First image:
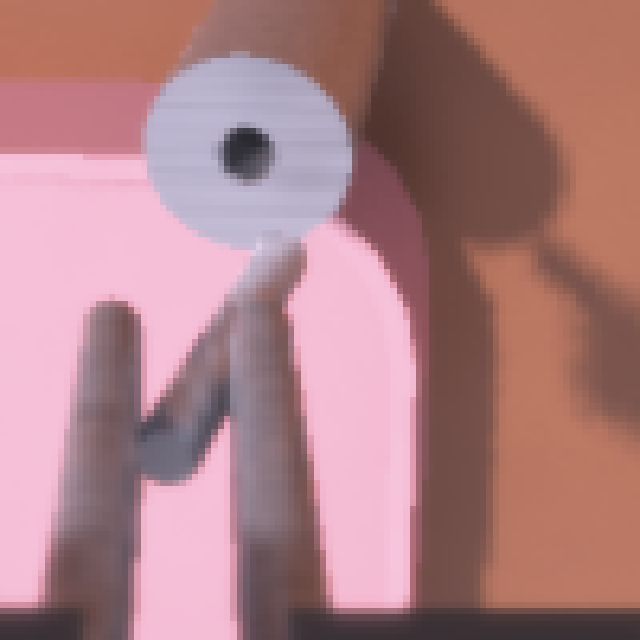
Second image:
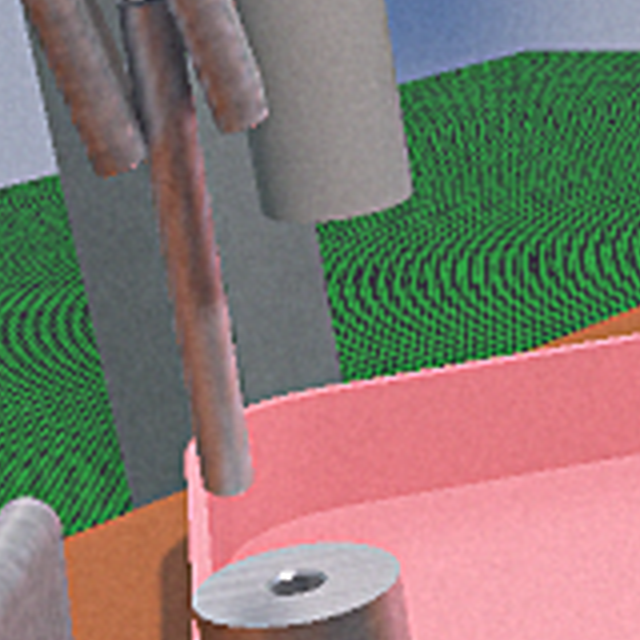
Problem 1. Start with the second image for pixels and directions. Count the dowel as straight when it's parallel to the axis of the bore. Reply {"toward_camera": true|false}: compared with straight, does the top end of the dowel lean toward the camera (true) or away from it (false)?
{"toward_camera": true}
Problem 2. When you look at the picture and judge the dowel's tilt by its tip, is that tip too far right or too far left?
The tip is too far left.
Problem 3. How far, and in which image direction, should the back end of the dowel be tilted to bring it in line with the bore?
2° to the left
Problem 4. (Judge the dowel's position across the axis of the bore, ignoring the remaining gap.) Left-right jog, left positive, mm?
-4 mm
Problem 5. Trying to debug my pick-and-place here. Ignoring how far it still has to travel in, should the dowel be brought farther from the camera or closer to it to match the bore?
Closer
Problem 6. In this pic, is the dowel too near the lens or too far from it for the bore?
Too far
